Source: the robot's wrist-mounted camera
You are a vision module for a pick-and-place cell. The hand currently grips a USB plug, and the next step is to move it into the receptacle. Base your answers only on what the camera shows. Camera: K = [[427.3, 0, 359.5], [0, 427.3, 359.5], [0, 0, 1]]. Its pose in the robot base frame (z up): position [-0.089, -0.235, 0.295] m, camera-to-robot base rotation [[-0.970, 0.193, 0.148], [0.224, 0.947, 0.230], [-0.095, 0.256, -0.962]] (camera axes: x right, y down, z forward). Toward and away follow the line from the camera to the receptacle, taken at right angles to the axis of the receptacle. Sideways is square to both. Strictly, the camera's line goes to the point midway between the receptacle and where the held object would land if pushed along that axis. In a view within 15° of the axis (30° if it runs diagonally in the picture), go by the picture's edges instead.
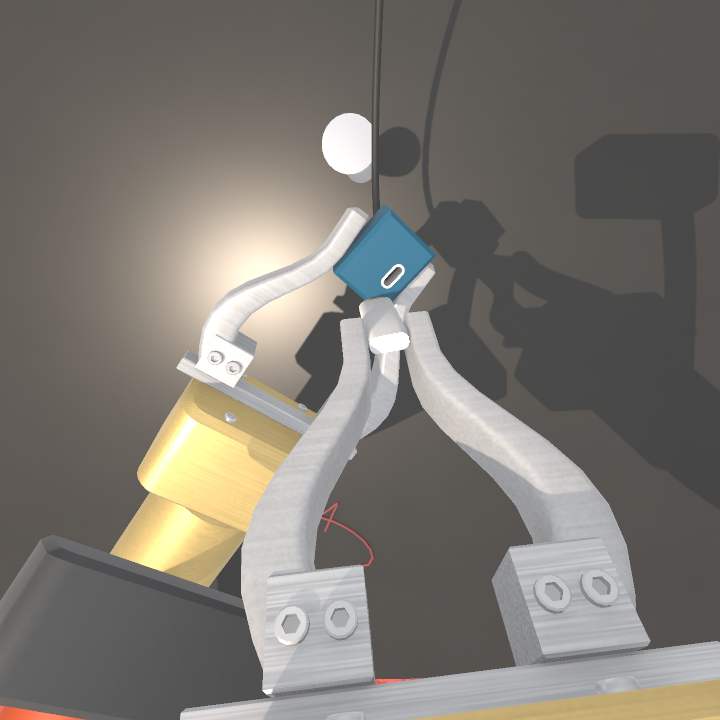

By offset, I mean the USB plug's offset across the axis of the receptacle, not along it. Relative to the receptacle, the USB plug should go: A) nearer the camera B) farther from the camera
A
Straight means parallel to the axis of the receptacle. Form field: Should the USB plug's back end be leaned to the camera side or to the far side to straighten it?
The back end should be leaned 3° to the far side.
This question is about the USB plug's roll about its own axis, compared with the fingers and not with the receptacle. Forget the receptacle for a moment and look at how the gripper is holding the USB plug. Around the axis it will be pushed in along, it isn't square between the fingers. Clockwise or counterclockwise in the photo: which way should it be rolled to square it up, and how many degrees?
clockwise, 5 degrees
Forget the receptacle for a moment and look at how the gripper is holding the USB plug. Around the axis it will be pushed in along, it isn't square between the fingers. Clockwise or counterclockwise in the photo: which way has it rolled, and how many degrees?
counterclockwise, 5 degrees
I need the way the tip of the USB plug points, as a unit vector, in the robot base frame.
[0.12, -0.16, -0.98]
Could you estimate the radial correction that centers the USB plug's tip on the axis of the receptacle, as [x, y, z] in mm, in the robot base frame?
[-9.3, -6.4, 0.2]
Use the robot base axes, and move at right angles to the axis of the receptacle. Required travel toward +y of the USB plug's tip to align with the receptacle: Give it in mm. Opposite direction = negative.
-6.4
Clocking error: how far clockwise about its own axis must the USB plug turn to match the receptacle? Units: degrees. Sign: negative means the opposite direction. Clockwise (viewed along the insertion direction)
-37
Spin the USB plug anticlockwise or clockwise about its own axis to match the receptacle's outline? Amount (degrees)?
anticlockwise, 37°
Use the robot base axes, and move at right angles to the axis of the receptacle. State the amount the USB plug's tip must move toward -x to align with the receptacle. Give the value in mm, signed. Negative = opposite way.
+9.3
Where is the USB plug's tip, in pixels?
[373, 301]
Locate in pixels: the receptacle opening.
[392, 276]
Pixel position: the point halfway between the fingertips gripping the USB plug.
[383, 330]
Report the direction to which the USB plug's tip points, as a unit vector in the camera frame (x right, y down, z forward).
[-0.06, -0.38, 0.92]
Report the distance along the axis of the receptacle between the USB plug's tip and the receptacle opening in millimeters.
4.1 mm
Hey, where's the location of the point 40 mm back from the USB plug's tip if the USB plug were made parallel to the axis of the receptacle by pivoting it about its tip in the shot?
[388, 342]
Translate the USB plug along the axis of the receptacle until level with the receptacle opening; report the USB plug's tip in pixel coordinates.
[372, 298]
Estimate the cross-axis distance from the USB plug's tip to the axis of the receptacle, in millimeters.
11.3 mm
